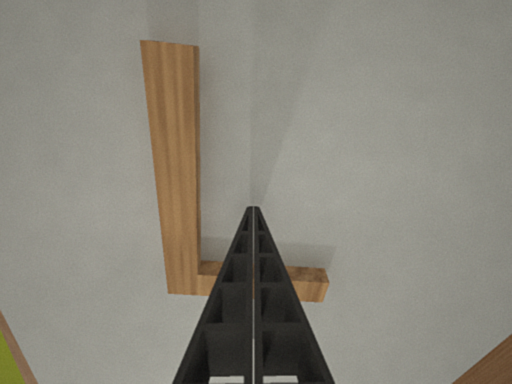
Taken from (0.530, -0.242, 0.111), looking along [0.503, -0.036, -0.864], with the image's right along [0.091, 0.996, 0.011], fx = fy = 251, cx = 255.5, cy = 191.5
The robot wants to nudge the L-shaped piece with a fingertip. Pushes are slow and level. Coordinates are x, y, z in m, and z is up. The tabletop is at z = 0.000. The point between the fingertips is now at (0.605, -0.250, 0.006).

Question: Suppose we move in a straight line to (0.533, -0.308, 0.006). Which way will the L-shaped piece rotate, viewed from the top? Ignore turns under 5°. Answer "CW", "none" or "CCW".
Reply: CCW

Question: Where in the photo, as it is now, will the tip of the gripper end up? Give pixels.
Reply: (81, 74)

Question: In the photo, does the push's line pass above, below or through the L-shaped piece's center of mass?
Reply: Above it
